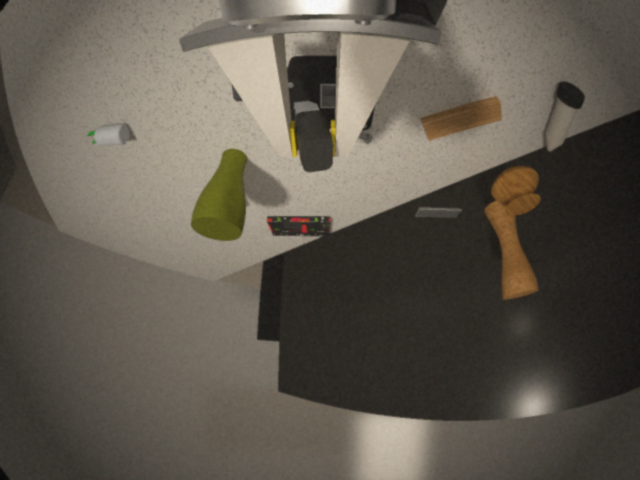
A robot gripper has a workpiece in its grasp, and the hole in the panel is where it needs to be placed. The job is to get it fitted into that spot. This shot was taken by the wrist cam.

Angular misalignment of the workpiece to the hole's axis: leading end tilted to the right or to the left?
left

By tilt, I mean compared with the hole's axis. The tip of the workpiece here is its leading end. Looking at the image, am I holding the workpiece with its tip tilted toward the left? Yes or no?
Yes

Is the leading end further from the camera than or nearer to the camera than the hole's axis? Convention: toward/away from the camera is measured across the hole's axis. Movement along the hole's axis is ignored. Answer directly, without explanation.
nearer

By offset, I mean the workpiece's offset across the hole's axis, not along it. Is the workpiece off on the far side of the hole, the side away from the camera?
No

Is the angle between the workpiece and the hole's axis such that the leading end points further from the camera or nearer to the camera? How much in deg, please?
7 degrees further

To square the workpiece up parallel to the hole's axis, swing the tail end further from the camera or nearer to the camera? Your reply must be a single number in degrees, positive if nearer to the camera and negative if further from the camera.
-7

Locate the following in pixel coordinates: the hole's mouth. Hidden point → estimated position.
[331, 96]

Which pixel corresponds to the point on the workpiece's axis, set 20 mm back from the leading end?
[311, 132]

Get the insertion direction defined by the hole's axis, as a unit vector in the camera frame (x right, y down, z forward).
[0.01, -0.91, 0.41]

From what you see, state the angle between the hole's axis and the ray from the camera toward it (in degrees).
33

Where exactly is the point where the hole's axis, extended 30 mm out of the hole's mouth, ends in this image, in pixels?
[332, 122]

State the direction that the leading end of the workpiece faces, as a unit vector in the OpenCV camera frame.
[-0.19, -0.85, 0.49]

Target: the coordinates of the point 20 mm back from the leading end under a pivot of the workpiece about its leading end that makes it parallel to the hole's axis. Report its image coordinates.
[303, 136]
